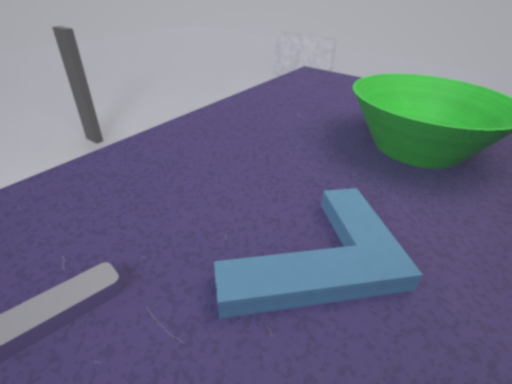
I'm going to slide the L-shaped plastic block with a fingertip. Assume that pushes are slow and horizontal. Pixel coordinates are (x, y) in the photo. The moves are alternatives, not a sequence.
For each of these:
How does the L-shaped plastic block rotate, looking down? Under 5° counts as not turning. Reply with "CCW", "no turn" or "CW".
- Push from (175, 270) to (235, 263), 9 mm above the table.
no turn
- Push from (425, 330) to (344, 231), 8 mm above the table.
CCW
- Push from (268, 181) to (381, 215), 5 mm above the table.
CW
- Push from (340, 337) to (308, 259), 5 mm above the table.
CW
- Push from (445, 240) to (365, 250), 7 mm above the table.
no turn
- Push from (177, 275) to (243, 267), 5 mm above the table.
no turn
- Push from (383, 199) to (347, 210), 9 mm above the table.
CCW
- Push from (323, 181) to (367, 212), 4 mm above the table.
CW
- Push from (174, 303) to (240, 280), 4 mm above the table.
no turn
